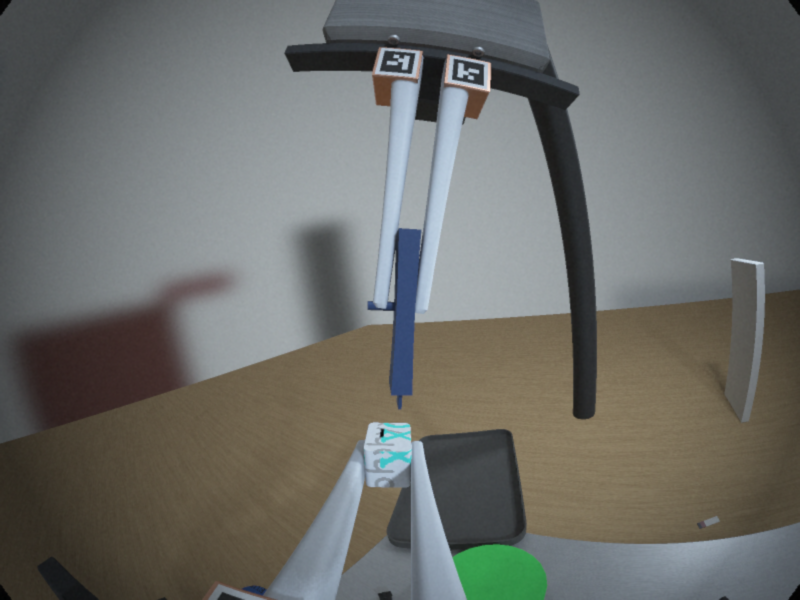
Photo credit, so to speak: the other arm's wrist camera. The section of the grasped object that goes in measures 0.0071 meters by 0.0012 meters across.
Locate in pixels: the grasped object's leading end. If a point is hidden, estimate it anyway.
[399, 405]

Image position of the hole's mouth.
[382, 432]

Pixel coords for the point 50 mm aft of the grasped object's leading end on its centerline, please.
[406, 263]

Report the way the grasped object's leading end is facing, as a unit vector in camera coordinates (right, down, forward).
[-0.05, 1.00, 0.08]

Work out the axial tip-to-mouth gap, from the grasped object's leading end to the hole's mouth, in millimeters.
11.3 mm

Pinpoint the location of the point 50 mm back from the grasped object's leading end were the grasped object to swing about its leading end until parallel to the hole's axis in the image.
[399, 263]

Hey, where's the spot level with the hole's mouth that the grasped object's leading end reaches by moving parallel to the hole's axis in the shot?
[399, 432]

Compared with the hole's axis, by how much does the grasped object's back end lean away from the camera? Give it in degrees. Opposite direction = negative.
-1

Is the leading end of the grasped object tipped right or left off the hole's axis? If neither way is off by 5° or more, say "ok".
ok

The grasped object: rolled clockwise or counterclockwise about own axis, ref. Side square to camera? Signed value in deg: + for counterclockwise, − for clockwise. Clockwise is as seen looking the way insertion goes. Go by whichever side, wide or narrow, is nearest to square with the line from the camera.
6

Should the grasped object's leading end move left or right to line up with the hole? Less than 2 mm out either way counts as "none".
Left

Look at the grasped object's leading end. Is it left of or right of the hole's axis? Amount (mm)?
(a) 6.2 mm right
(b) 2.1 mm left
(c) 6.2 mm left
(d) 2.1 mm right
a
